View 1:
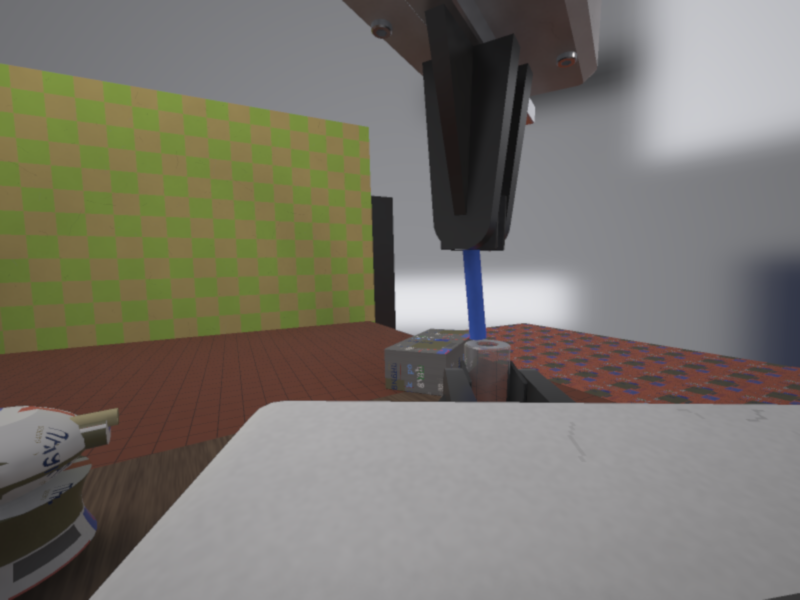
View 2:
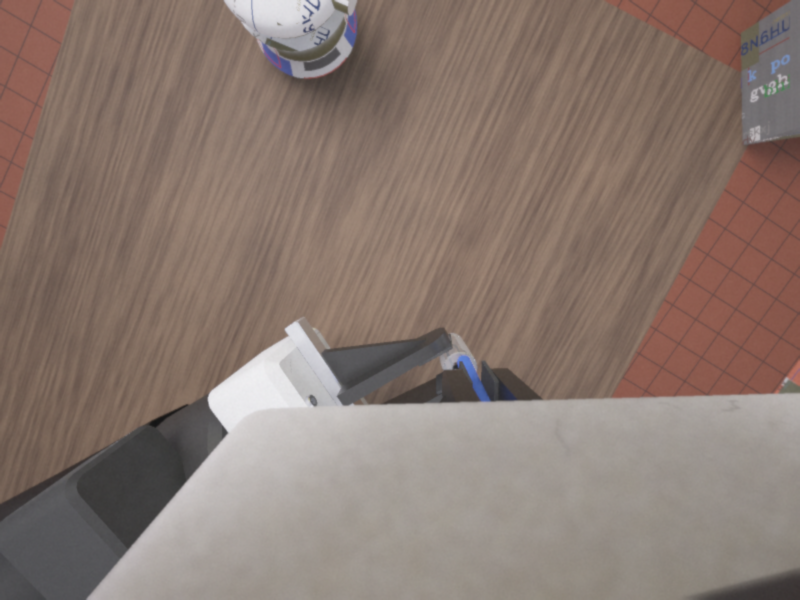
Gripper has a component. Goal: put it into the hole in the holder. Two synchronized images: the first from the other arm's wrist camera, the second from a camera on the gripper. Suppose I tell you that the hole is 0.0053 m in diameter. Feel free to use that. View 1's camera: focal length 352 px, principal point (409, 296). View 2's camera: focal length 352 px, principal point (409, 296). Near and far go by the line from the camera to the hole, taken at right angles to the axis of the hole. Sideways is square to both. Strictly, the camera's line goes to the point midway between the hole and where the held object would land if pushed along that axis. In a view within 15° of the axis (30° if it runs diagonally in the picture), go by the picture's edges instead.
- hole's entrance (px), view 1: (487, 343)
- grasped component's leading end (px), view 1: (478, 338)
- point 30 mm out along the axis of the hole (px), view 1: (489, 228)
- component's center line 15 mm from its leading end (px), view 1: (473, 283)
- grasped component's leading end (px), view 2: (463, 361)
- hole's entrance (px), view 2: (460, 368)
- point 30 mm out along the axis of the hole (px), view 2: (479, 409)
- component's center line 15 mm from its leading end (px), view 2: (469, 375)
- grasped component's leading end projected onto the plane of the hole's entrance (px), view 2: (463, 360)
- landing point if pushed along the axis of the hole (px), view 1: (478, 342)

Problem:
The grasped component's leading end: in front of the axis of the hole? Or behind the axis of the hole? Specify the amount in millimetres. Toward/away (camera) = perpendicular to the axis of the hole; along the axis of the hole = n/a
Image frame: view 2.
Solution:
in front, 2 mm

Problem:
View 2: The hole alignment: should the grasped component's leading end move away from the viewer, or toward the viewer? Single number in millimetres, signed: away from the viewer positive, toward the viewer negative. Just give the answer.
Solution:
2

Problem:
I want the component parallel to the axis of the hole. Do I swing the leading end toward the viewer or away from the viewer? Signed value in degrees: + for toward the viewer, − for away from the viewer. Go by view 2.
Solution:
5

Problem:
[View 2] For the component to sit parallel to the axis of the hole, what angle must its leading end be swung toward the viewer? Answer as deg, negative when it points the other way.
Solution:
5

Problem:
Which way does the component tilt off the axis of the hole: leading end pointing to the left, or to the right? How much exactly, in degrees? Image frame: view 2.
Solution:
right, 2°
